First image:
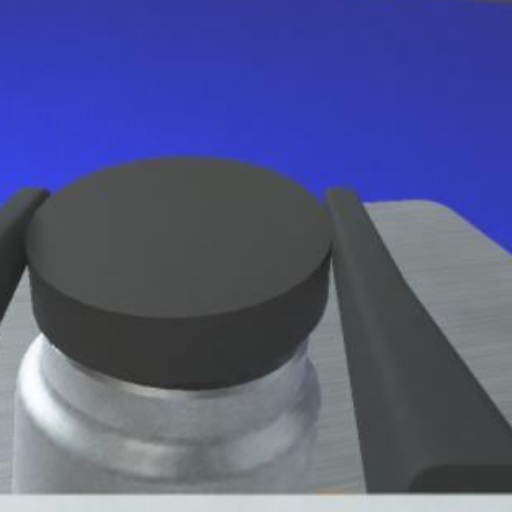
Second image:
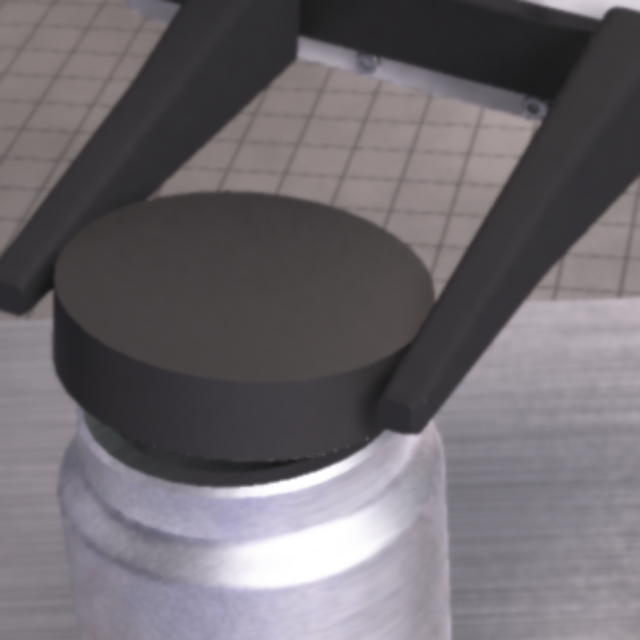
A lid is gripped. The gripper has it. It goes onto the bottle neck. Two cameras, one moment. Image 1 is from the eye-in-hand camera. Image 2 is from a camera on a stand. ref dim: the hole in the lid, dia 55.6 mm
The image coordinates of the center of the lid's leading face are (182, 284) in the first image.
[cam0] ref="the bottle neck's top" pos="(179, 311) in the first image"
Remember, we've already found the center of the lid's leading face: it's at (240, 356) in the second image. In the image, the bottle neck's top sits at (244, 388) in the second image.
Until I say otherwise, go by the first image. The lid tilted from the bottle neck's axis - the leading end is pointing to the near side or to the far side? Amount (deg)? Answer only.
5 degrees to the far side

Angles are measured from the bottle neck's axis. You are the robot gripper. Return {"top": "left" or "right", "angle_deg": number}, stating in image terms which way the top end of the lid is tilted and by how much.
{"top": "left", "angle_deg": 6}

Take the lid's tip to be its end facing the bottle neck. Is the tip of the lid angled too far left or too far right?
Too far right
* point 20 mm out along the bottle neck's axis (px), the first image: (188, 223)
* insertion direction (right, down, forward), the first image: [-0.12, 0.94, 0.31]
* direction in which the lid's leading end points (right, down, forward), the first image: [-0.02, 0.91, 0.40]
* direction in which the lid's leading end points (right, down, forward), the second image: [-0.10, 0.88, 0.46]
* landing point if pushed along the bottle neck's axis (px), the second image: (243, 388)
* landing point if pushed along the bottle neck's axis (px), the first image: (179, 311)
